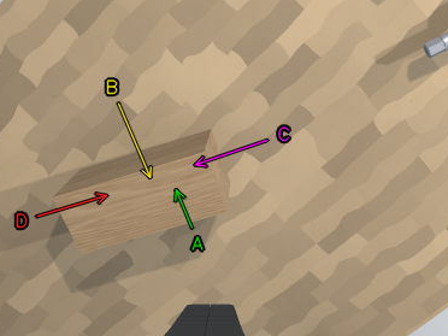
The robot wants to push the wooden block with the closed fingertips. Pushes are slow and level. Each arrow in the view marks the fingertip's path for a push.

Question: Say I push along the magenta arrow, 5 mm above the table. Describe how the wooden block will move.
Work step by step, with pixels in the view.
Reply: The push goes from (267, 140) to (195, 164).
In the view, it goes mostly left.
The center of mass is at (148, 189). Projected to the push's height, it's at (154, 178).
The push's line passes through the center of mass.
Pushing left, through the center of mass, slides it with almost no turn.
Answer: It slides along with almost no turn.
